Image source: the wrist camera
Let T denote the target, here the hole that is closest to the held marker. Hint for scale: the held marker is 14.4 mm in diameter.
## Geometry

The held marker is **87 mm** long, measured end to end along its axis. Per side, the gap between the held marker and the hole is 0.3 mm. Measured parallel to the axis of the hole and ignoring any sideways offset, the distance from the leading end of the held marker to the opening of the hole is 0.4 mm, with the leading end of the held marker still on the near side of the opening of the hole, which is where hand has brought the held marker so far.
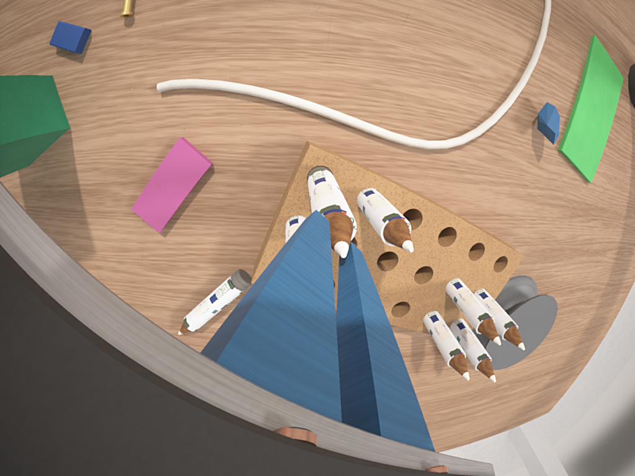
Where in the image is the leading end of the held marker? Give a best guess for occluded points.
(320,178)

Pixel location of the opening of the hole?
(320,178)

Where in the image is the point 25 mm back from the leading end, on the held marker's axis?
(324,191)

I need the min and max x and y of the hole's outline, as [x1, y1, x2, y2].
[306, 165, 333, 191]

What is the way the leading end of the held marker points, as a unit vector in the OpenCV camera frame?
[-0.07, -0.44, 0.90]

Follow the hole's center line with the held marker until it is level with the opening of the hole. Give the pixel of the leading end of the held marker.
(320,178)

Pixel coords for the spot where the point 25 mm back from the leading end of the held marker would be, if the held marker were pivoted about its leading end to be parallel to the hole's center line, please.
(325,190)

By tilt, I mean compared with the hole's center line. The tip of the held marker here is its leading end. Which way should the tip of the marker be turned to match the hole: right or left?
Left

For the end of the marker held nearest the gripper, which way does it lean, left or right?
left

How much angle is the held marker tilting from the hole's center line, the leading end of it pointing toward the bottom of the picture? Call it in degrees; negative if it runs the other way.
-1
